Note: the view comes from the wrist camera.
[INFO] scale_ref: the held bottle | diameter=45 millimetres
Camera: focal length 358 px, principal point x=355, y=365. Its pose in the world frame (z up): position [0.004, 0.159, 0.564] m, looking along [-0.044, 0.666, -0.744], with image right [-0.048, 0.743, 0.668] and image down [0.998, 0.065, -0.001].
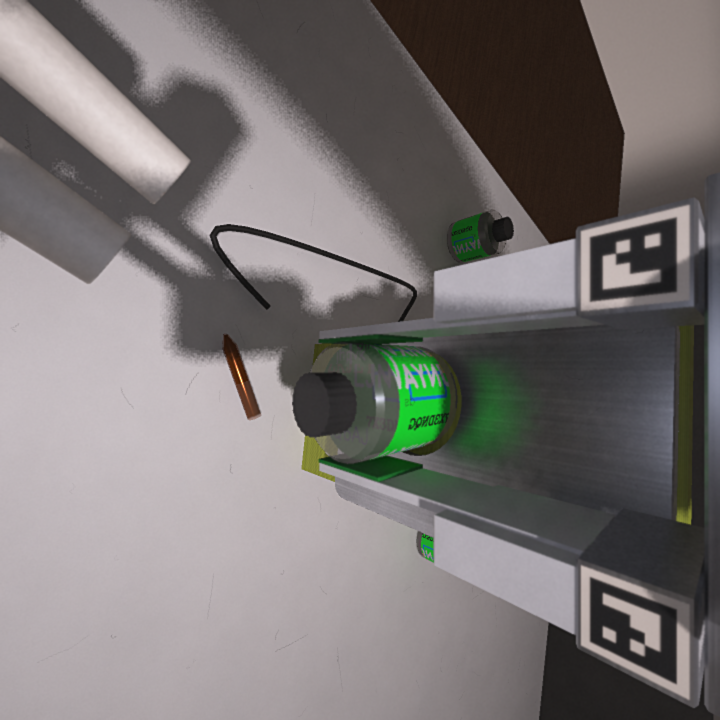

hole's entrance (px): x=414, y=401
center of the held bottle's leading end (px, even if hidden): x=416, y=395
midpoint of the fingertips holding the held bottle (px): x=341, y=398
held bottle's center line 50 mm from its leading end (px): x=330, y=403
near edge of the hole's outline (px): x=461, y=407
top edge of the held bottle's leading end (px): x=417, y=350
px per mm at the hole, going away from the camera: 1.7
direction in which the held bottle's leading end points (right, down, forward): [0.74, 0.00, 0.67]
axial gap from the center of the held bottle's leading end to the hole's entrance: 3.2 mm
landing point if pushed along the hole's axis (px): x=420, y=396
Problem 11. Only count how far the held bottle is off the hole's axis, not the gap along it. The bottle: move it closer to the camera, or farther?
Farther
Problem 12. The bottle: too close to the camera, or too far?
Too close
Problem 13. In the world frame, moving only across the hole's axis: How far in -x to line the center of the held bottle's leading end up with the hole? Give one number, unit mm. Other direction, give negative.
-2.9
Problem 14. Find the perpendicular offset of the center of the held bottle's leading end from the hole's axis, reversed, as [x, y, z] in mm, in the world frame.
[2.9, -0.2, -3.3]
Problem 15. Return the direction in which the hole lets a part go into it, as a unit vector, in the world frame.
[0.06, 1.00, 0.00]
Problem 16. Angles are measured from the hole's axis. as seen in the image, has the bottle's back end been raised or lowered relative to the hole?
it's been lowered.
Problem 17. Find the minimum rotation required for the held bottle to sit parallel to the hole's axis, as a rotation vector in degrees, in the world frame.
[0, 0, -7]
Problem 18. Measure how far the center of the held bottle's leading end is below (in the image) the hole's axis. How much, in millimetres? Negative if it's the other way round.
-3.0
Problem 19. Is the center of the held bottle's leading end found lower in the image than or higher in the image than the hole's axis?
higher
